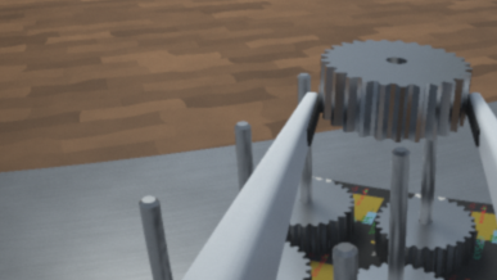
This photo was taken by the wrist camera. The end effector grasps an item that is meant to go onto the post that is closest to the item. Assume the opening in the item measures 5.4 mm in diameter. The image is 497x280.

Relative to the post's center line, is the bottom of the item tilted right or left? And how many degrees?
Left, 2.6°

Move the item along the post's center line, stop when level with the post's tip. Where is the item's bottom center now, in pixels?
(390, 154)

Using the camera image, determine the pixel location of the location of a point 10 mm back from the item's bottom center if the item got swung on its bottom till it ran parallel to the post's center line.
(393, 74)

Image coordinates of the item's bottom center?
(392, 111)

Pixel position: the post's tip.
(401, 149)

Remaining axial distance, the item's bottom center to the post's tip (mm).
12.6 mm

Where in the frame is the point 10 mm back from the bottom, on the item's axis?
(395, 74)

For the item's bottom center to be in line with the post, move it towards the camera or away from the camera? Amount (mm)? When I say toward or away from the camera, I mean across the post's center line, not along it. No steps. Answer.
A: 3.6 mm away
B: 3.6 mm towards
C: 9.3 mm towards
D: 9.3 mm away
A
